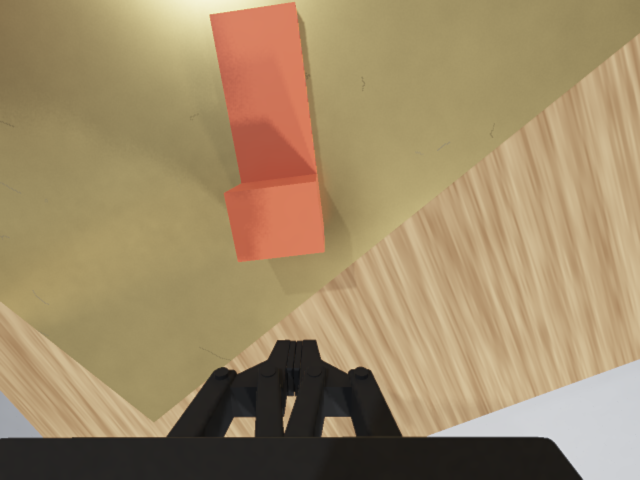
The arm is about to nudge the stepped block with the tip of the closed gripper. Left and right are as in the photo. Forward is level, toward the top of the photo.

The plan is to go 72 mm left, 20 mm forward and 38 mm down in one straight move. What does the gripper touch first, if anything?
Nothing
